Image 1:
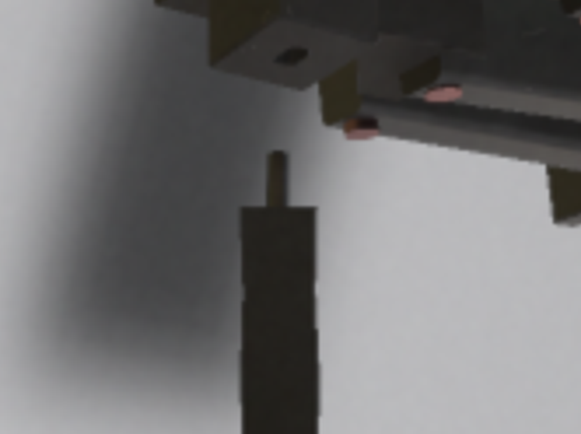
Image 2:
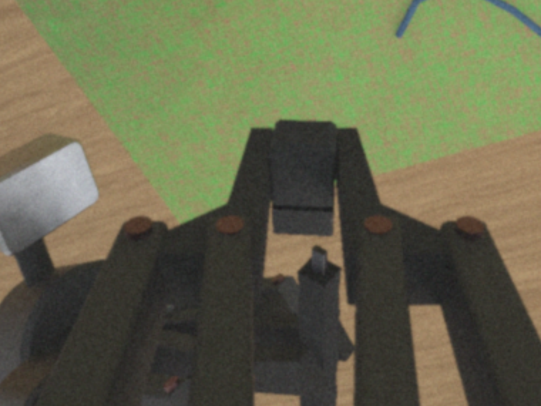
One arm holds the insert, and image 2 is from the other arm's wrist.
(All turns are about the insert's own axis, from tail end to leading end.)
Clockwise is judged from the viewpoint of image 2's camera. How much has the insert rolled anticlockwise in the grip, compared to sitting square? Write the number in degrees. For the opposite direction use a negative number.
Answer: 1
